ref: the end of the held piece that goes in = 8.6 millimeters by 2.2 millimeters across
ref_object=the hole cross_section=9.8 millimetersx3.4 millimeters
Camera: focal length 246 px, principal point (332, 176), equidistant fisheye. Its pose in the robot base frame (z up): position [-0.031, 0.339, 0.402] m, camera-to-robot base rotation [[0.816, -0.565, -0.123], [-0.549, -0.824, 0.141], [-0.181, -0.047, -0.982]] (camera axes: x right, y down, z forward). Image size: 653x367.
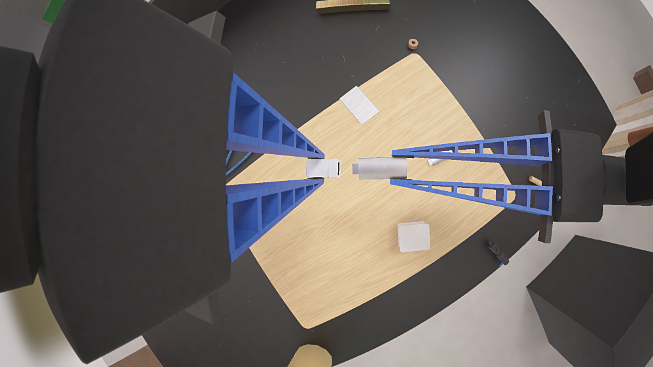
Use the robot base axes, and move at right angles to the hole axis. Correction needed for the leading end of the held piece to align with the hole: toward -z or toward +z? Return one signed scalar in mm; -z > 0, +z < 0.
-16.8
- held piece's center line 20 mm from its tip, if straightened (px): (377, 169)
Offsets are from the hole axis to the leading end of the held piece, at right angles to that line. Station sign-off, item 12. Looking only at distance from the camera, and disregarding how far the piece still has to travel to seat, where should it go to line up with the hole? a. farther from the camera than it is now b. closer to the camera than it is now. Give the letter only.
b
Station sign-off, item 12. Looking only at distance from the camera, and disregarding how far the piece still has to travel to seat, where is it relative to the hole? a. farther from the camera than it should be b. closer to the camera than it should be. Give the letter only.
a
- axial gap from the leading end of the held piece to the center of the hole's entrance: 5.6 mm
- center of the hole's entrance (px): (338, 168)
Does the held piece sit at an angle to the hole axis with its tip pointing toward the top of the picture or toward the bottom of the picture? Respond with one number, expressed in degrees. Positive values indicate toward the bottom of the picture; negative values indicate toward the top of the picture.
2
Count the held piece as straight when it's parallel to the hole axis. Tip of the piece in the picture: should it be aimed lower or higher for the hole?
higher
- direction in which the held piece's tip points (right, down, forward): [-0.95, 0.02, 0.32]
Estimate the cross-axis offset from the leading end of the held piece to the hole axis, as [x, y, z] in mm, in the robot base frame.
[-3.1, 0.7, 16.8]
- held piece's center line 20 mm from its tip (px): (377, 168)
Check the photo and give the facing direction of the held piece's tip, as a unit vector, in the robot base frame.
[-0.82, 0.55, -0.15]
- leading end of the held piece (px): (352, 168)
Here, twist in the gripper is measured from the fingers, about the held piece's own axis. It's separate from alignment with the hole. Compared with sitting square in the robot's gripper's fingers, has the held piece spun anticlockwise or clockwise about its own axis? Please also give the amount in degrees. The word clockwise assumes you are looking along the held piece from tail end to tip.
Can't tell exactly from this view: somewhere between 8° clockwise and 35° anticlockwise. A closer look or another angle would help.
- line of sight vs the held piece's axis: 76°
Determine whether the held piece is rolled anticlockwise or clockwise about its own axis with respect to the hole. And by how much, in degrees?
Hard to tell from this view: somewhere between 21° clockwise and 22° anticlockwise. A closer look or another angle would help.
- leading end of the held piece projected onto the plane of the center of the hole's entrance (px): (345, 168)
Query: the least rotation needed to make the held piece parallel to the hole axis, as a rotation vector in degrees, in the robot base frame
[-1, -1, -2]
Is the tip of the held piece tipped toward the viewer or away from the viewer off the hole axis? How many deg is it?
2° toward
